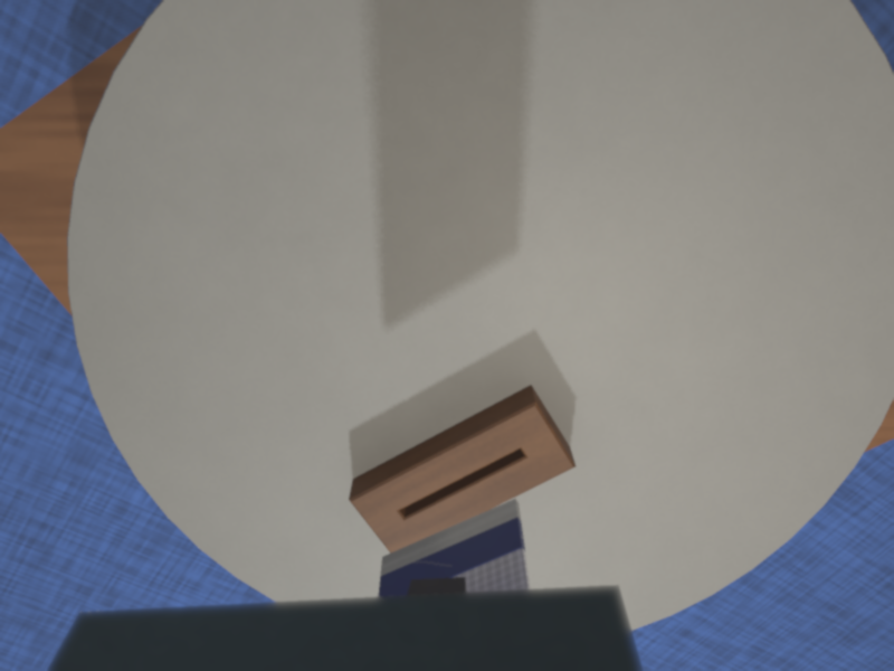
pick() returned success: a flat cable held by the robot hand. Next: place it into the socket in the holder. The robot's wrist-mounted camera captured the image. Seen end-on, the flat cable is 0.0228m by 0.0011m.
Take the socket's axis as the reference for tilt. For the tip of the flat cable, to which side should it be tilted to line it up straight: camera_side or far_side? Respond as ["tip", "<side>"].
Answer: ["tip", "far_side"]
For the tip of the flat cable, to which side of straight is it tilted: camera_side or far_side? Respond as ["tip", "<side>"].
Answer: ["tip", "camera_side"]
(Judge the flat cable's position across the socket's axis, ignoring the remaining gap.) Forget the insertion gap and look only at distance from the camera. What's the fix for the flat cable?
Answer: Move it away from the camera.
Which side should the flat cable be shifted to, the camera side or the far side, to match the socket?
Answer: The far side, 1 mm.
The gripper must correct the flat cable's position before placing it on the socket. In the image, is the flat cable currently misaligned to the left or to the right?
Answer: To the left
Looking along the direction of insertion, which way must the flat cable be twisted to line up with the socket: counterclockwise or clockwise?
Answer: counterclockwise
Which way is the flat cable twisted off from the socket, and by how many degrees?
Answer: Clockwise, 2°
